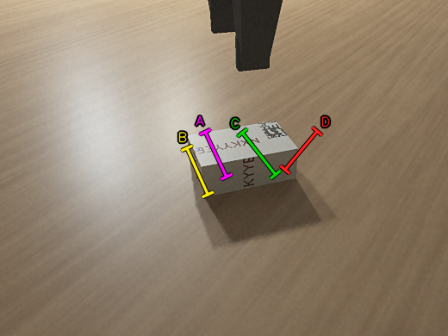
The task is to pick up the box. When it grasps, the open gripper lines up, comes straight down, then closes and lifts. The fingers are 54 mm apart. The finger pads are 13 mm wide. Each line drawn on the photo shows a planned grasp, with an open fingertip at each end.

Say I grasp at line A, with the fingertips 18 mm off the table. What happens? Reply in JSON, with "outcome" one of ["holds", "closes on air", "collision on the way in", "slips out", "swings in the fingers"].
{"outcome": "holds"}
